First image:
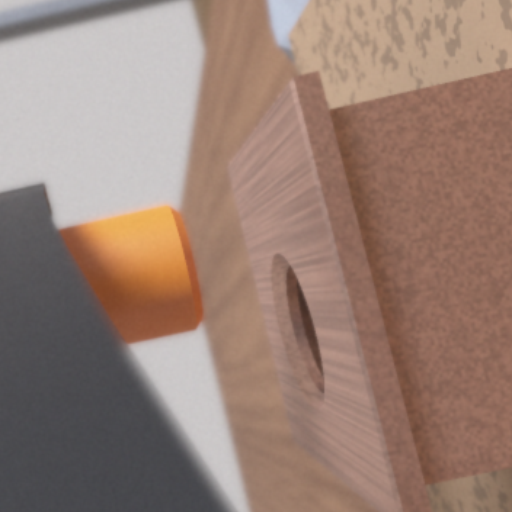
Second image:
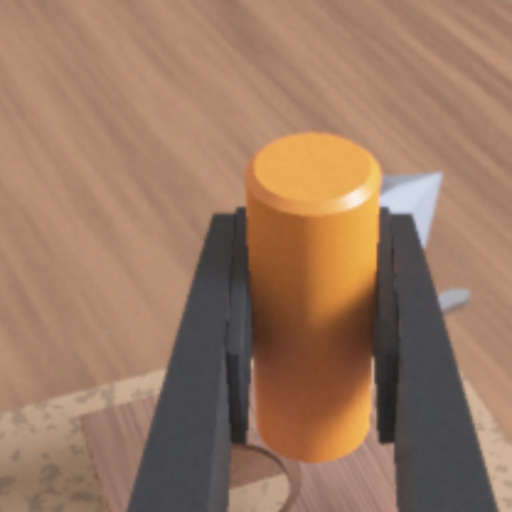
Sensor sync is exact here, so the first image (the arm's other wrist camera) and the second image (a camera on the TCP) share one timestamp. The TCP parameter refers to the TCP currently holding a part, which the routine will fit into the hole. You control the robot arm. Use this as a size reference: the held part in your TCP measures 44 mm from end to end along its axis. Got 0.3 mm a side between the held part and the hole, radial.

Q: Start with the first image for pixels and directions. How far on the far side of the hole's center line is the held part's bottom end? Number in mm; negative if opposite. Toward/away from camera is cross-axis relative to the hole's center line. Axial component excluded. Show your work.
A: The first image: tip at (189, 265), hole at (295, 331)
The second image: tip at (312, 424), hole at (233, 478)
Let g be the gap along the axis, d the offset away from the first image's camera, and s the offset downward in the first image
s ≈ -10.7 mm
In the first image it looks 10.1 mm out along the axis: 0.98 g + 0.21 d + 0.01 s = 10.1
In the second image it looks 6.6 mm out along the axis: 0.64 g + 0.73 d - 0.23 s = 6.6
Solving: g = 11.3 mm, d = -4.3 mm
=> -4.3
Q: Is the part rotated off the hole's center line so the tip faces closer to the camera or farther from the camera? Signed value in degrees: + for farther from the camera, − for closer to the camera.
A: 0
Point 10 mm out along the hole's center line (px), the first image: (217, 347)
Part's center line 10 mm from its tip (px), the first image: (109, 282)
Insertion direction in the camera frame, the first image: [0.97, -0.22, -0.04]
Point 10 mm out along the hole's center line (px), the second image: (230, 431)
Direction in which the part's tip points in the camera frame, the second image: [0.00, 0.76, 0.65]
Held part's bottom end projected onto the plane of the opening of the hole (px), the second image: (312, 477)
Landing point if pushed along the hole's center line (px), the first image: (281, 245)
